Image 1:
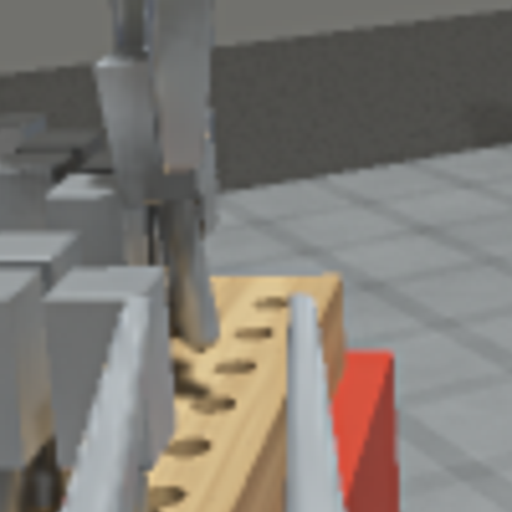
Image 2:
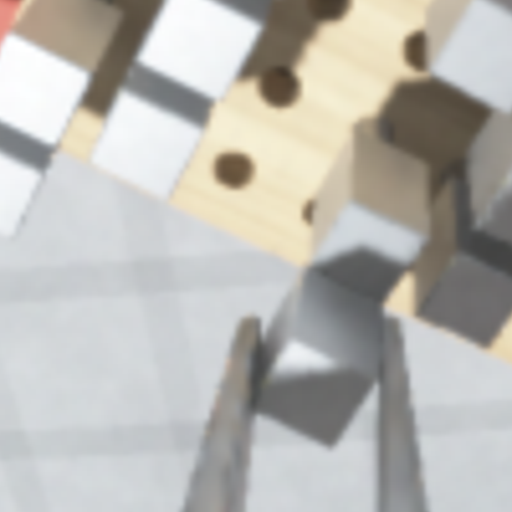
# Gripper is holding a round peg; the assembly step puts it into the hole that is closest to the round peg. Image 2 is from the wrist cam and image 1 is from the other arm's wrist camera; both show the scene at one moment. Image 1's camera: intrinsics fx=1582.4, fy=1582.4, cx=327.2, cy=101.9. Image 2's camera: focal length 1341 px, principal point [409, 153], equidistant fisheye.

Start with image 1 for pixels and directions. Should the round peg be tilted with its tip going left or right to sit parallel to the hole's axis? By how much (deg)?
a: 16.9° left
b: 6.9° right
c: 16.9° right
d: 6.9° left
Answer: d
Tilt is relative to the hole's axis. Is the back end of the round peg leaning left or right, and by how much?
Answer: Left, 6.9°
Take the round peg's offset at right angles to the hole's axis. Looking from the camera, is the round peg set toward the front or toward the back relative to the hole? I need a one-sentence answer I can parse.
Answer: It is set toward the back.
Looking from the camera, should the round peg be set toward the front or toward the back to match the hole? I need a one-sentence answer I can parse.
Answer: It should be set toward the front.
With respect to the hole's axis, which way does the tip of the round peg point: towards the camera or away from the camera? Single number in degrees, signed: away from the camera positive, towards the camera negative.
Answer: 2.6
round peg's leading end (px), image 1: [204, 350]
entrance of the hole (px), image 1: [213, 404]
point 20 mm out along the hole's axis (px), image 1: [204, 291]
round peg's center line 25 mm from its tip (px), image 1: [175, 211]
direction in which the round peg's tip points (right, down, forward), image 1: [0.17, 0.95, 0.25]
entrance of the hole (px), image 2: [324, 213]
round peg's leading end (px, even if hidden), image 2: [335, 238]
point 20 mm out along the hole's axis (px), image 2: [318, 274]
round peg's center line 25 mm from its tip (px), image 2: [325, 304]
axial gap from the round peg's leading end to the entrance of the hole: 9.1 mm
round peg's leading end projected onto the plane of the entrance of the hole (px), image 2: [337, 212]
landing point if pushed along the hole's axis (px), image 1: [207, 400]
